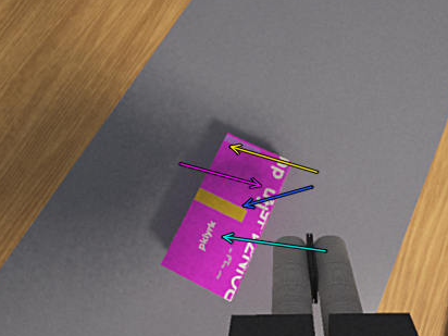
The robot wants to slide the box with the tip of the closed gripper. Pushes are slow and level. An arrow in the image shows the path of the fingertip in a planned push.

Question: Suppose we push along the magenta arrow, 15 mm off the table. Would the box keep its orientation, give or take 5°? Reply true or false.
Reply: false
